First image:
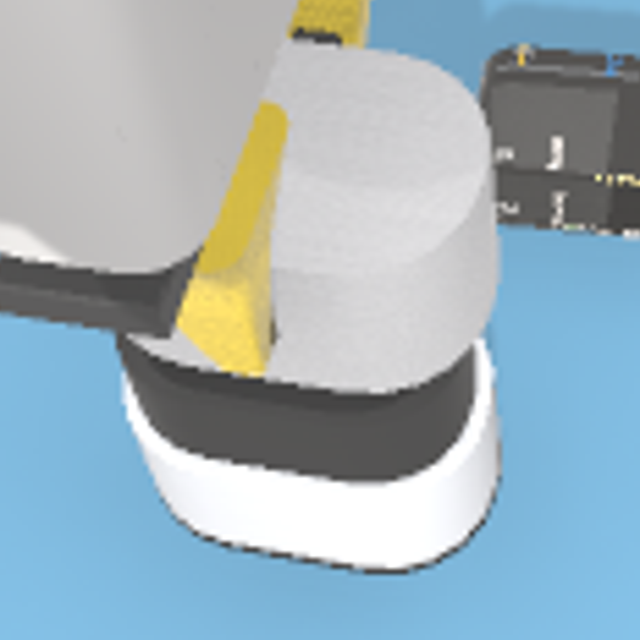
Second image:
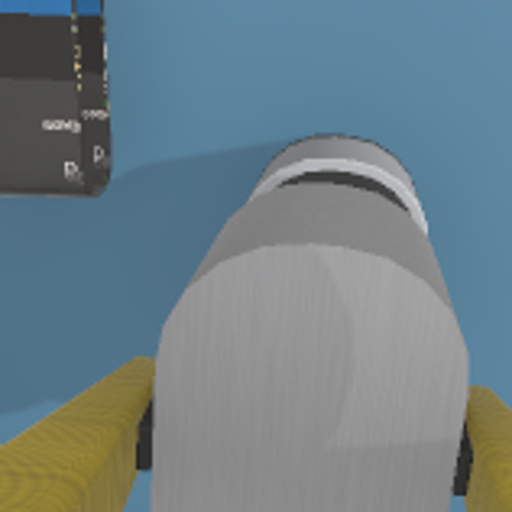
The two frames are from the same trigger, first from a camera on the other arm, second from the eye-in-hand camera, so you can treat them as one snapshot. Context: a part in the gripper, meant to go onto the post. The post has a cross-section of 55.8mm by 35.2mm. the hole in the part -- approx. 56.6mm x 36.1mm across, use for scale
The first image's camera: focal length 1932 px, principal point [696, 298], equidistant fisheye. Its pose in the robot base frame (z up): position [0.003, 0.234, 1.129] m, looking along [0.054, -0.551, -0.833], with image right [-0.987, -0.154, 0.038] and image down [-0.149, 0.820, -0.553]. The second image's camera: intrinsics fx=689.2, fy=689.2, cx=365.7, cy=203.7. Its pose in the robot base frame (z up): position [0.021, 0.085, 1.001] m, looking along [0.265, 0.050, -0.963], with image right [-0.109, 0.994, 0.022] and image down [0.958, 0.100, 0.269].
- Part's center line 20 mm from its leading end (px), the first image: [281, 189]
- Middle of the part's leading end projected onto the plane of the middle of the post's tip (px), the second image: [319, 323]
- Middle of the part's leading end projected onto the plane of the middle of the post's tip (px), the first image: [310, 312]
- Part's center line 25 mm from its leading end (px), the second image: [307, 441]
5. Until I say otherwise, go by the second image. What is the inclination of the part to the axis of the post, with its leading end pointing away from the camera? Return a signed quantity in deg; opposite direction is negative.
0
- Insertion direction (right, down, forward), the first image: [-0.04, 0.55, 0.83]
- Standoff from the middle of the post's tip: 11 mm
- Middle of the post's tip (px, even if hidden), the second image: [324, 338]
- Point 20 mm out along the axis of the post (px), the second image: [320, 395]
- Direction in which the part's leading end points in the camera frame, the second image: [-0.02, -0.27, 0.96]
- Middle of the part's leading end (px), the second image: [316, 352]
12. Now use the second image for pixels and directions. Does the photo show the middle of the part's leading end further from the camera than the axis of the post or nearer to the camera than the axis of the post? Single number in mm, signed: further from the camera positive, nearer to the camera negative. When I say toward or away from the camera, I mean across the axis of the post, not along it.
-3
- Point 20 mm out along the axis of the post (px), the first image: [271, 241]
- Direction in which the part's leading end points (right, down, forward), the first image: [-0.04, 0.56, 0.83]
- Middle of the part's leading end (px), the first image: [300, 270]
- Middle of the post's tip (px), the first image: [289, 316]
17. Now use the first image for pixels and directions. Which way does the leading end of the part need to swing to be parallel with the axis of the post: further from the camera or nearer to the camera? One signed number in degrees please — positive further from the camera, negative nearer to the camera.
0
